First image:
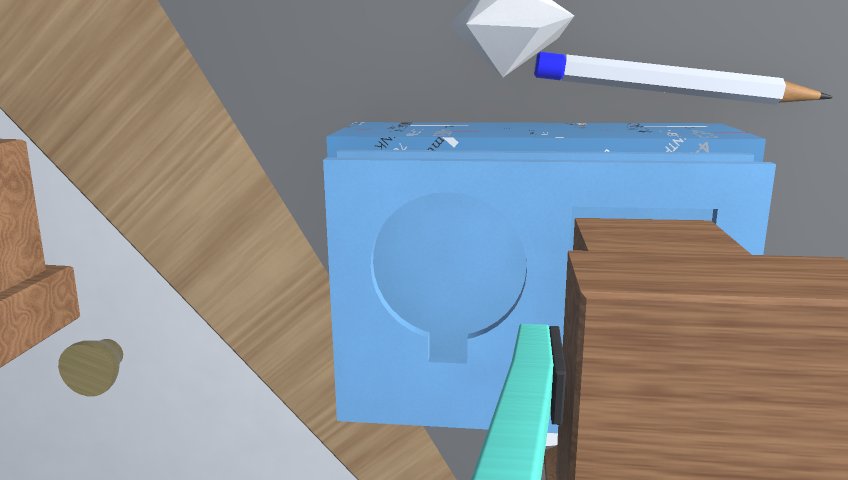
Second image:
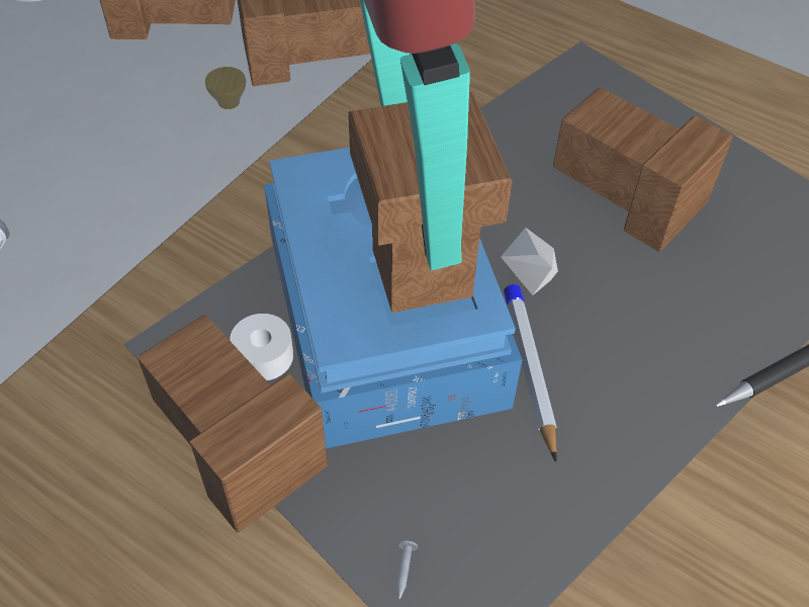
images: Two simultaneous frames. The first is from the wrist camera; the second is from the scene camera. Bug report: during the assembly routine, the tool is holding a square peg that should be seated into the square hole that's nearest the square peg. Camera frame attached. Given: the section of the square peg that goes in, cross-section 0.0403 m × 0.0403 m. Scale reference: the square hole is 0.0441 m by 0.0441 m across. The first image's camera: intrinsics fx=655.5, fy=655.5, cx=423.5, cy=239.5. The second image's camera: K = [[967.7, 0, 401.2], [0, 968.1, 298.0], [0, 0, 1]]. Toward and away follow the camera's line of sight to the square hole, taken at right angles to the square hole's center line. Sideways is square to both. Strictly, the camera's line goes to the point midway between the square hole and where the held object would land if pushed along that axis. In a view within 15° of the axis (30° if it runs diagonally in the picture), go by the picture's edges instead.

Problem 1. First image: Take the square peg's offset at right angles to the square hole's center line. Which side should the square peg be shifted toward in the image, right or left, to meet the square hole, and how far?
Right, 1 mm

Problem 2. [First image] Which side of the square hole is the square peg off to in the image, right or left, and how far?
Left, 1 mm

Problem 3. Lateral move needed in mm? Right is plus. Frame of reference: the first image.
1 mm
